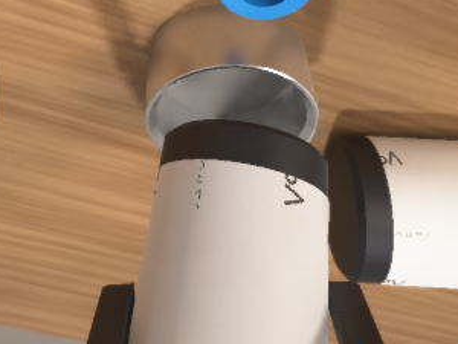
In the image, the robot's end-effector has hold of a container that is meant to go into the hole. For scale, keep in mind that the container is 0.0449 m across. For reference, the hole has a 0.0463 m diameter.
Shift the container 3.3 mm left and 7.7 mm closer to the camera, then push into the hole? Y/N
No. That move goes the wrong way. Tilt the container's tail end 11° right and 15° closer to the camera, pivoting on its leading end. Move the container 3.3 mm left and 7.7 mm farther from the camera. Then guide it straight in.
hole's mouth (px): (231, 123)
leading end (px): (244, 148)
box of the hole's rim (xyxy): [155, 73, 307, 168]
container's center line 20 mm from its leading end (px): (237, 229)
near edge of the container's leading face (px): (238, 120)
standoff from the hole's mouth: 13.3 mm
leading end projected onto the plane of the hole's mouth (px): (240, 107)
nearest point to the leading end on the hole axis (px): (234, 165)
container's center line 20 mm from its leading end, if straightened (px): (251, 222)
